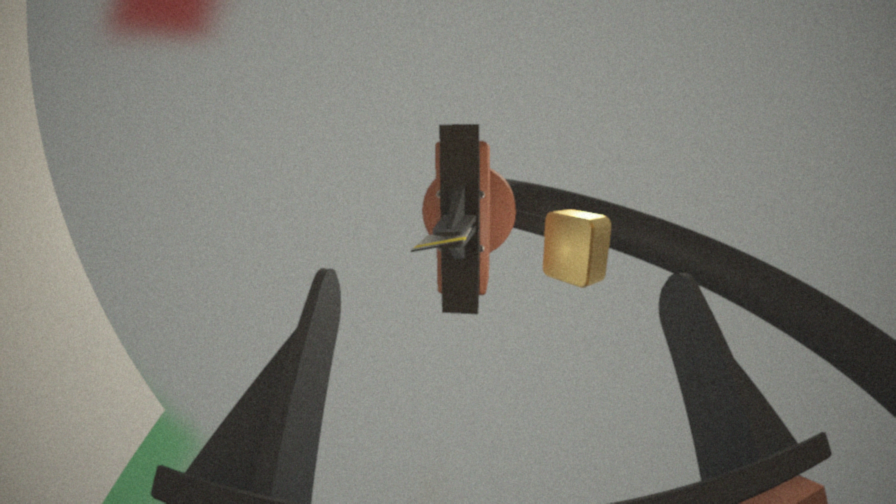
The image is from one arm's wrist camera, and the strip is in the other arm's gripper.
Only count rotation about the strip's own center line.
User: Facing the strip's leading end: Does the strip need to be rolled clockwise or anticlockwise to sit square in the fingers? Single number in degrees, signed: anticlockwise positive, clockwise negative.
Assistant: -11.5
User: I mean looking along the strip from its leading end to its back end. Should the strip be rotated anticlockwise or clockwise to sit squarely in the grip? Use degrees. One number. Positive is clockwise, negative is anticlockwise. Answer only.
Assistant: +11.5
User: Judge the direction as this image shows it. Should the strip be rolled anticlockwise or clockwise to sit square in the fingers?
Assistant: Clockwise
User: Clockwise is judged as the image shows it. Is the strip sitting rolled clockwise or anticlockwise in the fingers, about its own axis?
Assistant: Anticlockwise
